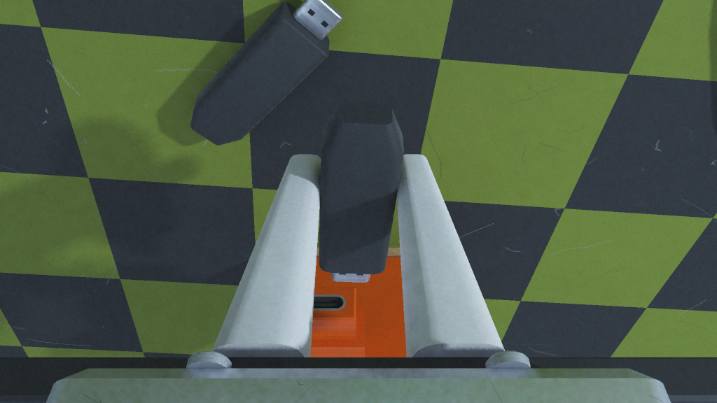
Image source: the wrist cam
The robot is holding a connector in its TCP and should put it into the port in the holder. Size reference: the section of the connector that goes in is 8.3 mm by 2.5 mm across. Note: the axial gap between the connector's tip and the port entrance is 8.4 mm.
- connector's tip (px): (350, 277)
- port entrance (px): (323, 302)
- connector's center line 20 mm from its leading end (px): (355, 215)
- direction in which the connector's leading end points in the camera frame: [-0.06, 0.68, 0.73]
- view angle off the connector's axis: 36 degrees
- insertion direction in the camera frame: [0.00, 0.72, 0.70]
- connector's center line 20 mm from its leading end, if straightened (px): (349, 211)
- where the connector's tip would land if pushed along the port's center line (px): (350, 301)
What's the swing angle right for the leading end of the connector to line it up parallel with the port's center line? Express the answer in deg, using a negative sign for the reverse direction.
3
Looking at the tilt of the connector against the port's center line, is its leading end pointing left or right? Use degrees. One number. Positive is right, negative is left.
-3
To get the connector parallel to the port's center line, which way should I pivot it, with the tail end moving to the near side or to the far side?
far side
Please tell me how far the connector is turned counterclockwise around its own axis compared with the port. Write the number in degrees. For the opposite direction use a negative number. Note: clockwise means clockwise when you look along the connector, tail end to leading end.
0
